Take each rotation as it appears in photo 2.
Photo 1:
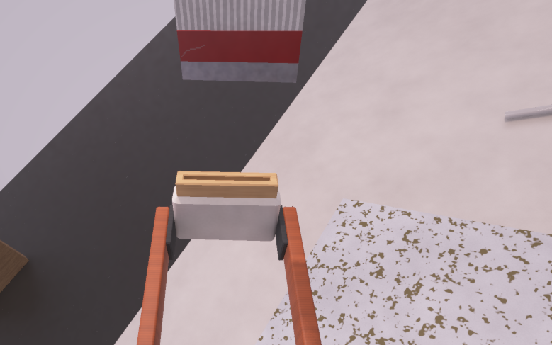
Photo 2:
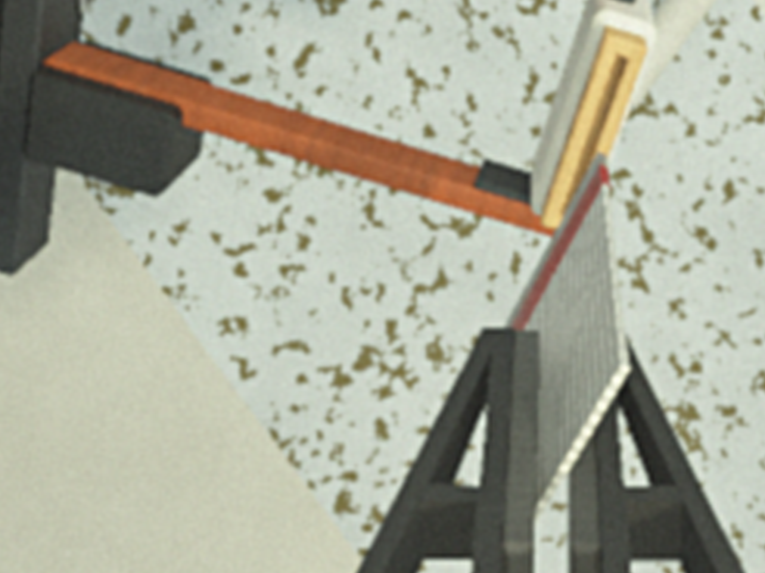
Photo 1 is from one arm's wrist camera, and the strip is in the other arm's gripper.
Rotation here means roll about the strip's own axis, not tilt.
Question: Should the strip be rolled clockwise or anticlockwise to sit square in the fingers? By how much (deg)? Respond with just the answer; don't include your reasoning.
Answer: Anticlockwise, 26 deg

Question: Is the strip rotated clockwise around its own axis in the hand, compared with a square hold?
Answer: Yes
